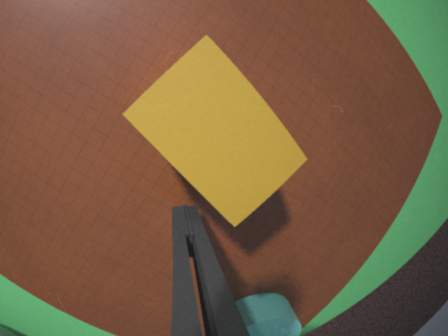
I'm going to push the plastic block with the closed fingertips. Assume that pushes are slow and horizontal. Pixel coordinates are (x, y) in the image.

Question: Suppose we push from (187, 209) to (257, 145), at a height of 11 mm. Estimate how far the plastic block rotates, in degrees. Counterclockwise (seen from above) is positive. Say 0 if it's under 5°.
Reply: 48
